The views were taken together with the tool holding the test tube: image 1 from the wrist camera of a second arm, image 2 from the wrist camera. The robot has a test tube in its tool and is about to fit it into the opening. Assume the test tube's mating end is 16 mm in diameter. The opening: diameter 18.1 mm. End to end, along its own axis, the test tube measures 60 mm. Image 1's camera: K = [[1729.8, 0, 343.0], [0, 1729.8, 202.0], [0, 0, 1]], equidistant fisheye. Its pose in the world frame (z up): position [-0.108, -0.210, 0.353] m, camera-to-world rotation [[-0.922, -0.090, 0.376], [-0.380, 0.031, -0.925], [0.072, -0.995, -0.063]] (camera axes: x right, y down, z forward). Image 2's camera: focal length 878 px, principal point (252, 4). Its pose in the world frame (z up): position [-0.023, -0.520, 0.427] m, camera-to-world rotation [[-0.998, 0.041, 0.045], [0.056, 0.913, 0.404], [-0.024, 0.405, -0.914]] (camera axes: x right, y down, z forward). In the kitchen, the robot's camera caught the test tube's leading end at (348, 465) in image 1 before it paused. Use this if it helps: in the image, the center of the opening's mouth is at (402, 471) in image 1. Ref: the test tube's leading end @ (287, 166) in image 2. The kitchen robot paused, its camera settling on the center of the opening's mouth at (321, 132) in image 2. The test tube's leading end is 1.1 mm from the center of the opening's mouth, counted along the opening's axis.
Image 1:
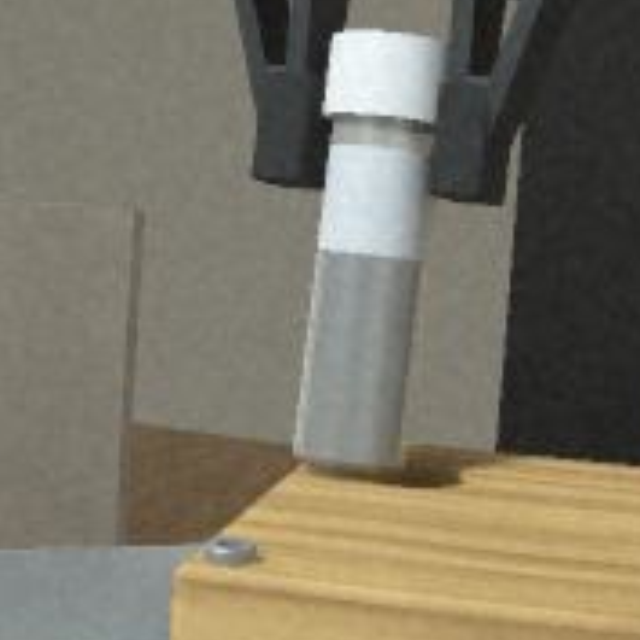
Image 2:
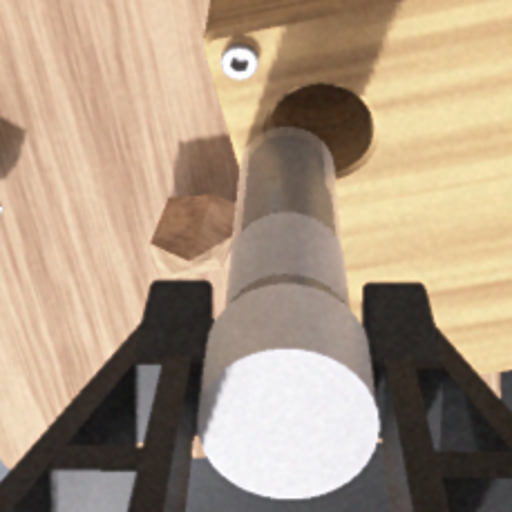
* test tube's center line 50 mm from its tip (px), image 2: (287, 361)
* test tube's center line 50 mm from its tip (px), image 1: (390, 115)
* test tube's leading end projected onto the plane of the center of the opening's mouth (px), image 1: (348, 472)

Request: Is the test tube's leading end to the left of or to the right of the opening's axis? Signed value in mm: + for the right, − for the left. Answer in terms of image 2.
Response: -6.1

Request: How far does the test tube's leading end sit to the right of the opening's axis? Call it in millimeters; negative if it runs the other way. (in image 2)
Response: -6.1

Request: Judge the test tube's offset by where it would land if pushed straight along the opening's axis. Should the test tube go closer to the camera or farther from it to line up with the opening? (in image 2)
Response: Closer

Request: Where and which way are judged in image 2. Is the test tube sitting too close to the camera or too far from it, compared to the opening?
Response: Too far
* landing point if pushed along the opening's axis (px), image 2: (286, 163)
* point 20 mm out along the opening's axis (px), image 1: (413, 334)
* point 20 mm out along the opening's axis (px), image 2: (327, 205)

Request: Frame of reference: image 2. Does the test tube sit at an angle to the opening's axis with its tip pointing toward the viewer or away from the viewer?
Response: away
